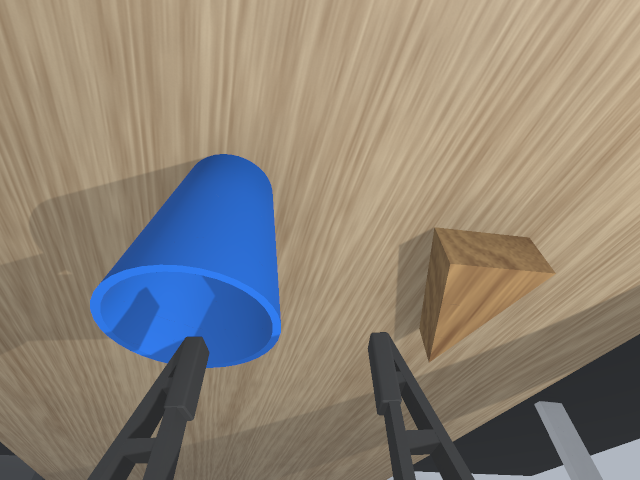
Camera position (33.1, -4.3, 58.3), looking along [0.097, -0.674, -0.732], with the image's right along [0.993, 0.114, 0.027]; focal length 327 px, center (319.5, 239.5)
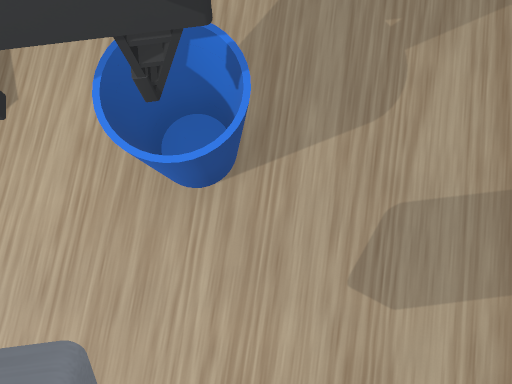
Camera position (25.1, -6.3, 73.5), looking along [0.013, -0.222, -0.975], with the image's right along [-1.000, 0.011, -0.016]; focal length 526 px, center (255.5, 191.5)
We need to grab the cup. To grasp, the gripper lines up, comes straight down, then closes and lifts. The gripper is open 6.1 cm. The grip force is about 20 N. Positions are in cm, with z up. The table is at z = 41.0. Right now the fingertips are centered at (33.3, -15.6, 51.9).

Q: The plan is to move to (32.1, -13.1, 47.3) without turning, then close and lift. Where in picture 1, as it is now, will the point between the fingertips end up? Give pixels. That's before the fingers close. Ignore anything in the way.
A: (266, 213)

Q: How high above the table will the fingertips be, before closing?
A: 6.3 cm

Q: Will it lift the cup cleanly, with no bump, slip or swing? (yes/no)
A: no
